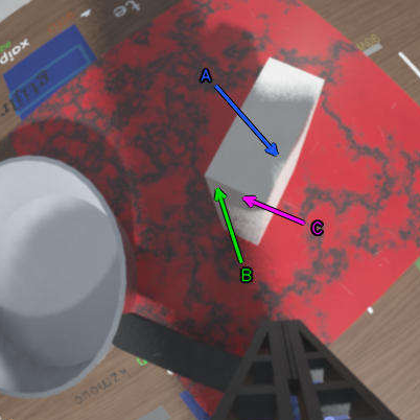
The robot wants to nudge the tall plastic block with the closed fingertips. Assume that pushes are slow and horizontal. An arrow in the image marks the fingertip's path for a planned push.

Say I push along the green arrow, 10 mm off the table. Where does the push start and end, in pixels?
From (241, 261) to (217, 190)

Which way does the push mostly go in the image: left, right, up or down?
up

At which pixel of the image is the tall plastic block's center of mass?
(262, 171)

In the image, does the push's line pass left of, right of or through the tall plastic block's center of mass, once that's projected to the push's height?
Left of it

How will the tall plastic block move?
It slides, and turns clockwise by about 40° (seen from above).
